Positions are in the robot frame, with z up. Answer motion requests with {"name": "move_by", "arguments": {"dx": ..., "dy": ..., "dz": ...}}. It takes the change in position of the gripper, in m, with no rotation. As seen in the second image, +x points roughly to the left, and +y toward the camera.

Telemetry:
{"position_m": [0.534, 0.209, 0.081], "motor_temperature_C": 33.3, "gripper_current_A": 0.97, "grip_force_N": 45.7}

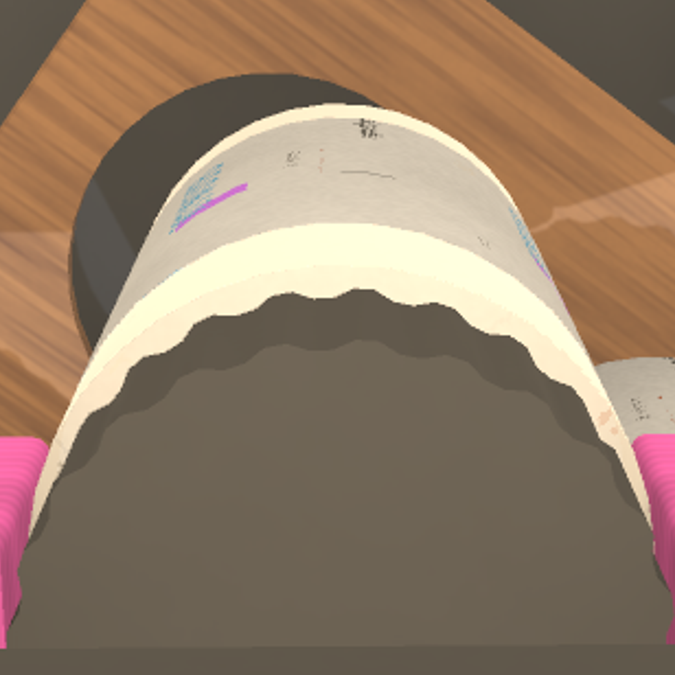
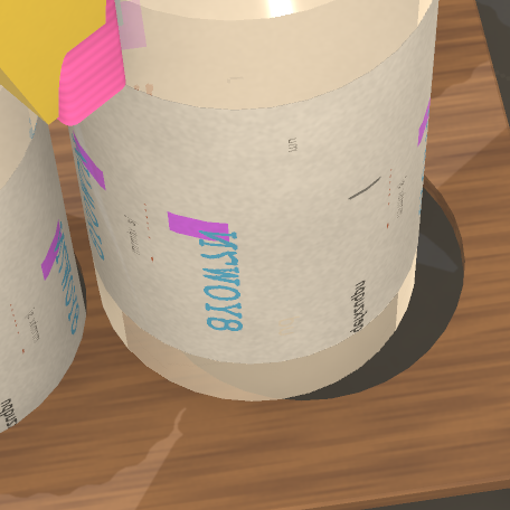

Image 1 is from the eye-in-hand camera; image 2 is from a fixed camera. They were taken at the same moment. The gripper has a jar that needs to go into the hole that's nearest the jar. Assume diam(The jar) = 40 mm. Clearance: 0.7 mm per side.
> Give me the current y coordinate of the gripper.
0.209
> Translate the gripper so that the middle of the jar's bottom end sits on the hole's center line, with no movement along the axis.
{"name": "move_by", "arguments": {"dx": -0.007, "dy": -0.003, "dz": 0.000}}
